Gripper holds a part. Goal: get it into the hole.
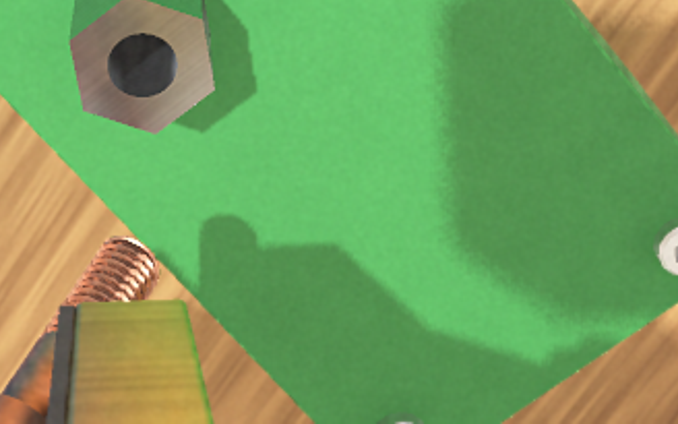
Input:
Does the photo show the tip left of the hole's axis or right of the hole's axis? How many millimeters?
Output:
Left, 0.5 mm
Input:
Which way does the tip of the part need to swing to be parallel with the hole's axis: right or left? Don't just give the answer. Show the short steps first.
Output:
Tip at (131, 261)
10 mm back along its center line: (69, 357)
If it were straight, that would be at (128, 351)
The difference has a component of 59.4 px left
At about 14.88 px/mm, that's 59.4 / 14.88 = 4.0 mm
Its rear end leans asin(4.0 / 10) = 24° that way, so its tip points right
Answer: Left
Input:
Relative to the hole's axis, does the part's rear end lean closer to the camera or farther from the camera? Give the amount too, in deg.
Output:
Farther, 8 deg
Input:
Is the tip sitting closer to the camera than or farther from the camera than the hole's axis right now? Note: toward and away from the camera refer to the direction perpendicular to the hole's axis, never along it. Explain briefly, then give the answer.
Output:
Tip at (131, 261), hole at (142, 65)
Gap along the axis ≈ 10.2 mm
Pushed straight in, it lands at (133, 186)
Its miss has a component of 121.3 px farther from the camera
Scale that way ≈ 11.17 px/mm
Offset = 121.3 / 11.17 = 10.9 mm
Answer: Farther
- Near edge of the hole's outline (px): (143, 33)
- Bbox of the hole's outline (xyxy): [107, 33, 177, 97]
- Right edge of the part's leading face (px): (160, 271)
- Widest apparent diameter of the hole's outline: 70 px
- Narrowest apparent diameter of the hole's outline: 64 px
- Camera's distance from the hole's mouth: 10.6 cm
